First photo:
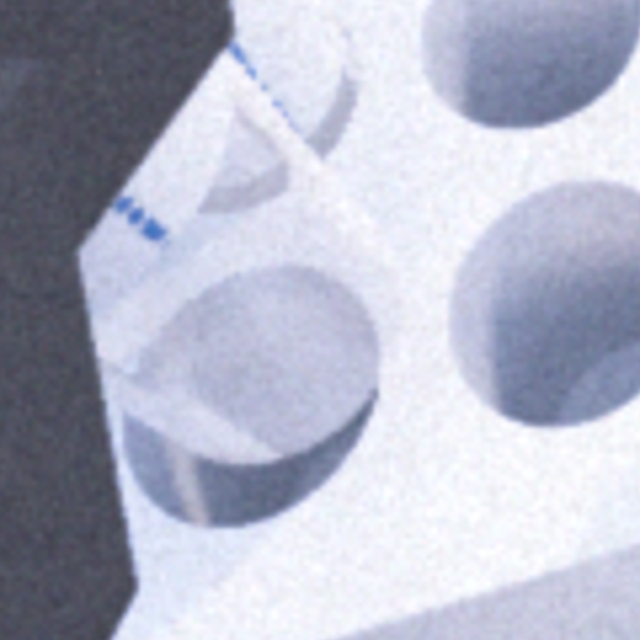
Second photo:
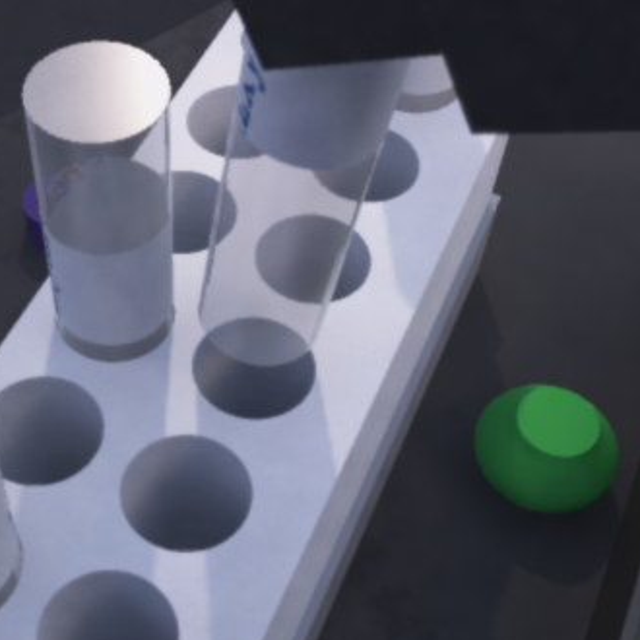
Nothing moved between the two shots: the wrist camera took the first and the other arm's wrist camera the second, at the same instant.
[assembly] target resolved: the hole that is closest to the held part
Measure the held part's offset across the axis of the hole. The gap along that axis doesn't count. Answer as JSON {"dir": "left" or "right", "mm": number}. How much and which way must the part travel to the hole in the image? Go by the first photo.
{"dir": "left", "mm": 4.8}

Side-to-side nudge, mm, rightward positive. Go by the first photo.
-4.8 mm

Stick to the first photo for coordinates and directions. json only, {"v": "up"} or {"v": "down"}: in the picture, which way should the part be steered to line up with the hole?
{"v": "down"}

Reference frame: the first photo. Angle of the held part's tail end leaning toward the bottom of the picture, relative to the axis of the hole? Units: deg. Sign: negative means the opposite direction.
+5

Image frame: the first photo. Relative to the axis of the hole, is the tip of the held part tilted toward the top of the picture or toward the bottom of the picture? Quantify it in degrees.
up, 5°

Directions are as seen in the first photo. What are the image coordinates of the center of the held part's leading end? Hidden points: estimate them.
(274, 326)

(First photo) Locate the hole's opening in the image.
(253, 391)

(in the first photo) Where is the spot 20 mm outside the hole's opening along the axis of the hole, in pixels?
(187, 325)

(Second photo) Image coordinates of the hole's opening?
(253, 366)

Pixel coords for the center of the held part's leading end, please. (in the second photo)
(259, 316)

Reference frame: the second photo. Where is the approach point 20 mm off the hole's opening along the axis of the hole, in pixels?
(258, 309)

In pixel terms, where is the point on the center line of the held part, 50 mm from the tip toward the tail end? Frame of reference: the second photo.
(301, 149)

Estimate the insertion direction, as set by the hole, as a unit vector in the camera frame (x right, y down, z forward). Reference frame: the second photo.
[0.02, 0.58, 0.81]

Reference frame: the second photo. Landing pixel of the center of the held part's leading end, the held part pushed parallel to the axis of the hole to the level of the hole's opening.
(257, 345)

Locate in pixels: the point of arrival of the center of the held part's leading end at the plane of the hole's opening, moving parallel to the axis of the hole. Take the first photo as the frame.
(305, 360)

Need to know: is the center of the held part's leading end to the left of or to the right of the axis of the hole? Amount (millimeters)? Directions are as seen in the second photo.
right, 0.3 mm

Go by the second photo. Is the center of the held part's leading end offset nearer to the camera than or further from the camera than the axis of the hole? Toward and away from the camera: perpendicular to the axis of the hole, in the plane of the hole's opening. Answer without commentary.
further

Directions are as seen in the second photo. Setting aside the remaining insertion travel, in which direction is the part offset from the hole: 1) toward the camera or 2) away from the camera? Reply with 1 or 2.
2
